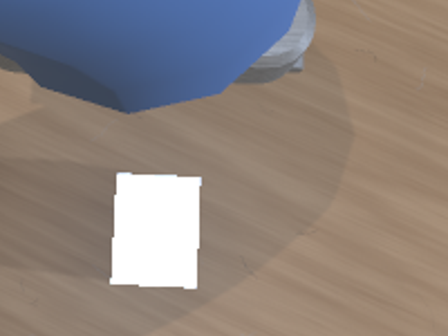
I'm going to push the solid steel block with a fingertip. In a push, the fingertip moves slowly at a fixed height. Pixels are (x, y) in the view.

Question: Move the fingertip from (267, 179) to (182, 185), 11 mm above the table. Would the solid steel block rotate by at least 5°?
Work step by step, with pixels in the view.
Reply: In the view, it goes mostly left.
The center of mass is at (155, 231).
The push's line passes above the center of mass.
Pushing left, above the center of mass, turns it counterclockwise.
Answer: Yes
